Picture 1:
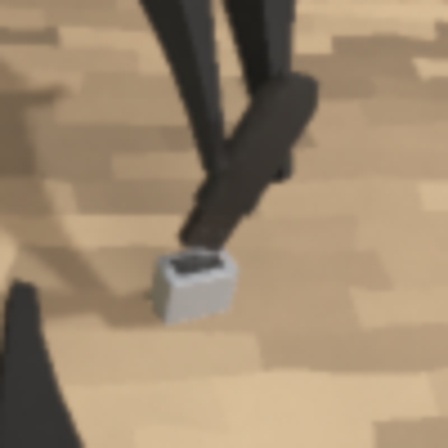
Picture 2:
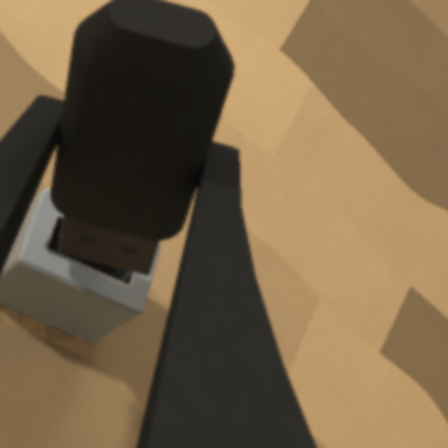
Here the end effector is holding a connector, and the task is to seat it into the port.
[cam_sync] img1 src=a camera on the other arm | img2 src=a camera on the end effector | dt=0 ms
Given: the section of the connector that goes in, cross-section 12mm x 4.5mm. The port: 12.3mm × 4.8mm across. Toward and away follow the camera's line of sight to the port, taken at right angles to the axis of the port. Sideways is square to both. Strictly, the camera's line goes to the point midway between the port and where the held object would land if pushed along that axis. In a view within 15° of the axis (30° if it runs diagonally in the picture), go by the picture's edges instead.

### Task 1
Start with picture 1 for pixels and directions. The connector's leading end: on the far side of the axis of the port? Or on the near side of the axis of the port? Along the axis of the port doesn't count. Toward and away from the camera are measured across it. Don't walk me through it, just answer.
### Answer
far side

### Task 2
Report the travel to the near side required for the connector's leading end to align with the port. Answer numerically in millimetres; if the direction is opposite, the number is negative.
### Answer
+1.4

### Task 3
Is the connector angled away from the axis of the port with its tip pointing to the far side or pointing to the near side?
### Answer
near side

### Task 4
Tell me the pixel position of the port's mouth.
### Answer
(197, 263)

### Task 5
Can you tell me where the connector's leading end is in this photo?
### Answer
(198, 243)

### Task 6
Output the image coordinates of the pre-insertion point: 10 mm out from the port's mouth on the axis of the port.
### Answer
(203, 234)

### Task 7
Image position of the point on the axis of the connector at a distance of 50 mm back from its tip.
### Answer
(300, 78)

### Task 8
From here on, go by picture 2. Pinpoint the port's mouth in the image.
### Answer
(93, 250)

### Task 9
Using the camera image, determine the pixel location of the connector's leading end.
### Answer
(108, 249)

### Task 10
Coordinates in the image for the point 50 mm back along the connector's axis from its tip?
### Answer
(162, 20)

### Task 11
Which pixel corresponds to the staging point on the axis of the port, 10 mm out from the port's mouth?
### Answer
(128, 225)

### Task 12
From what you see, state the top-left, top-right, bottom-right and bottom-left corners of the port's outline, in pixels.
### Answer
(57, 215), (138, 252), (129, 285), (46, 248)

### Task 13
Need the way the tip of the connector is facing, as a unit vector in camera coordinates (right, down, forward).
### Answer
[-0.22, 0.64, 0.74]

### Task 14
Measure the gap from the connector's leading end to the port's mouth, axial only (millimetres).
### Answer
5.3 mm

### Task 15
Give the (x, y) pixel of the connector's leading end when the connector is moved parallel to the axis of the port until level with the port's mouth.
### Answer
(89, 262)

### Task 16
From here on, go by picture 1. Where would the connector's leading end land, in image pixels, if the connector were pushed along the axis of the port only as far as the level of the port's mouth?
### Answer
(195, 259)

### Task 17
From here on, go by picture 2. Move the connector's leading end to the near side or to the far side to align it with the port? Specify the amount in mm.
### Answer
far side, 1.4 mm
